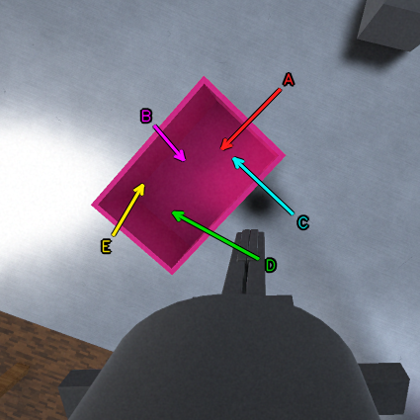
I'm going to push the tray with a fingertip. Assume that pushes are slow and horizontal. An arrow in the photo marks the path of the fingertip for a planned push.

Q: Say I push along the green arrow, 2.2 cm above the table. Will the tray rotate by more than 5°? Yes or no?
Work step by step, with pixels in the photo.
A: The push goes from [258, 258] to [173, 212].
In the photo, it goes mostly left.
The center of mass is at [198, 177].
The push's line passes below the center of mass.
Pushing left, below the center of mass, turns it clockwise.
Answer: Yes
